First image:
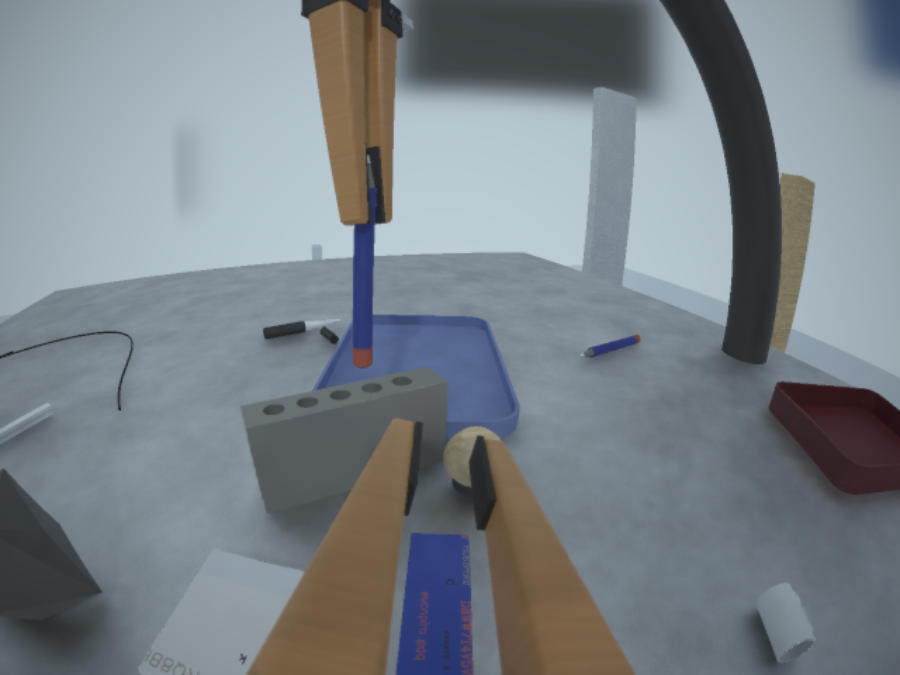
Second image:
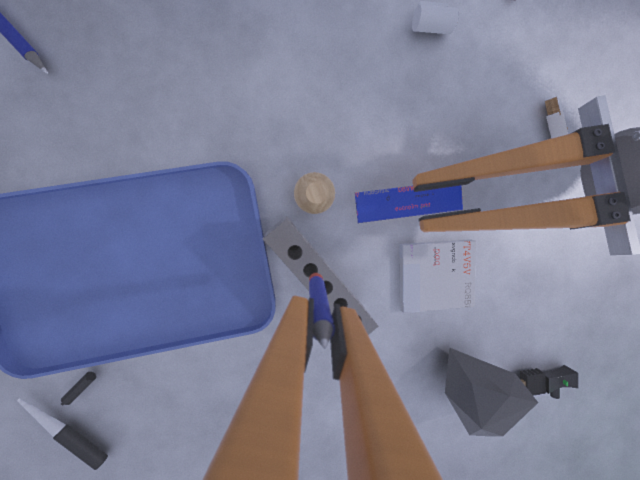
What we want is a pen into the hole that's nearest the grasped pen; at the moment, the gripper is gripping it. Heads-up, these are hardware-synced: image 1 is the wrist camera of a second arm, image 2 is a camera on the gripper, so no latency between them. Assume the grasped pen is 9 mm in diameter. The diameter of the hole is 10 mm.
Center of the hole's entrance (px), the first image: (371, 387)
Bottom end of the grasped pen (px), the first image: (362, 365)
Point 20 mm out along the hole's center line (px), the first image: (370, 348)
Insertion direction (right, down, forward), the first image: [-0.03, 0.93, 0.36]
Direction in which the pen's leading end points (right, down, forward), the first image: [-0.06, 0.95, 0.30]
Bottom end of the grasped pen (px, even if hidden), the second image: (315, 279)
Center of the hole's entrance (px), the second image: (310, 270)
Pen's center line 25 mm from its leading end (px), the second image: (317, 290)
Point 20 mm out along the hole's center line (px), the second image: (313, 277)
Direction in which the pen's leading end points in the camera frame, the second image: [-0.04, -0.10, 0.99]
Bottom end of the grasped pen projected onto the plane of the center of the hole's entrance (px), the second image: (314, 275)
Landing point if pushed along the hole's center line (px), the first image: (363, 389)

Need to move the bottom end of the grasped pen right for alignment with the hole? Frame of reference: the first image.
Yes

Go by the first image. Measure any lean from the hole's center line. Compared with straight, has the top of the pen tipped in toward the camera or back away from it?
It has tipped 4 degrees back away from the camera.

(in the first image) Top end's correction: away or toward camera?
toward

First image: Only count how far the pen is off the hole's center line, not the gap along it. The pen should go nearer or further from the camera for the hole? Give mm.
Further, 1 mm.

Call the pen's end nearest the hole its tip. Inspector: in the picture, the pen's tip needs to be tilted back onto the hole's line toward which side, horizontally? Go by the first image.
Right
